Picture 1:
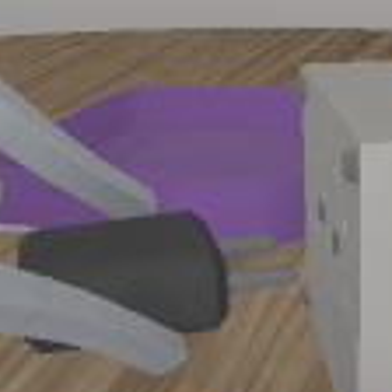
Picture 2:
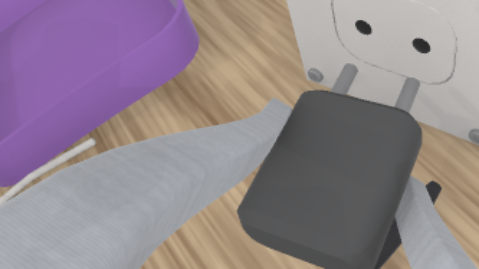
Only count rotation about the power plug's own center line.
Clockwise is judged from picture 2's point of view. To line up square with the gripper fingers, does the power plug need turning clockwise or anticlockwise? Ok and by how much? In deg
29° clockwise
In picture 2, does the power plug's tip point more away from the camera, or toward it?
Away
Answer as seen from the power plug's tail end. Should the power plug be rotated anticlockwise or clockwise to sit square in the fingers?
Clockwise
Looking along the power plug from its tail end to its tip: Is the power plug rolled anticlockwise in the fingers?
Yes
